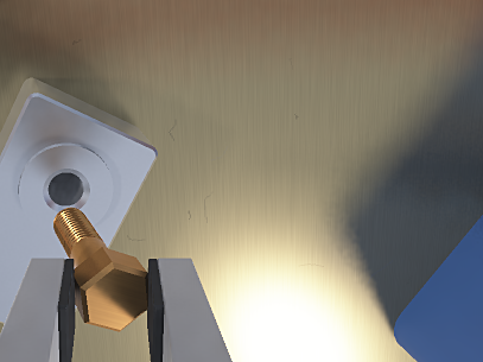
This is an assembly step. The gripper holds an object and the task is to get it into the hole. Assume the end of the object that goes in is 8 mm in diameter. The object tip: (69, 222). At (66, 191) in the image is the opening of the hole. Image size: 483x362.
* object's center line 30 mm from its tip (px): (105, 280)
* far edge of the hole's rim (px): (71, 207)
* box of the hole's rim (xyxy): [48, 174, 84, 208]
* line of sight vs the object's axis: 25.2°
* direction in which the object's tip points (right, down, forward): [-0.28, -0.34, 0.90]
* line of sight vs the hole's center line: 19.5°
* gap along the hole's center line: 23.5 mm
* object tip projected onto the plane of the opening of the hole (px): (60, 190)

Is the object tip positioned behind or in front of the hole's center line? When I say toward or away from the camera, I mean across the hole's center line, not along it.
in front

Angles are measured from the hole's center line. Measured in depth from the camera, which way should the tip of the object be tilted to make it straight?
Away from the camera

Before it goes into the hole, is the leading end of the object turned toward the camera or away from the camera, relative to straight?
toward

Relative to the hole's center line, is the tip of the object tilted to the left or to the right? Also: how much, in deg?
left, 6.7°
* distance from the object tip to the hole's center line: 1.7 mm
